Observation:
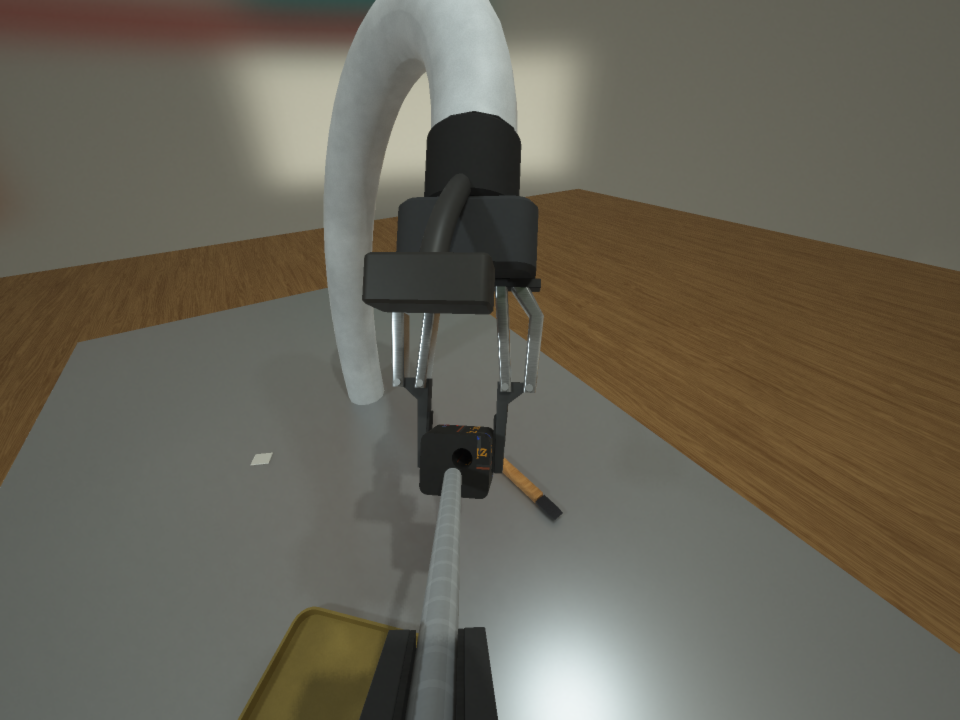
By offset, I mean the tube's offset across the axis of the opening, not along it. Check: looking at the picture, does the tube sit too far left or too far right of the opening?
Too far left
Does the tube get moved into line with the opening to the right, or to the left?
right
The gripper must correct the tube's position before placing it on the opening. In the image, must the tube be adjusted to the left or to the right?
To the right
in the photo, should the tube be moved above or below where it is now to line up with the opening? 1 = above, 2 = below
1
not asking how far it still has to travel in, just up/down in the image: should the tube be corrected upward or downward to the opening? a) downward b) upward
b
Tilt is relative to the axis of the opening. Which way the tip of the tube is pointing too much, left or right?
It points too much to the left.
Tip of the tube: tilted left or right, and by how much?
Left by 9°
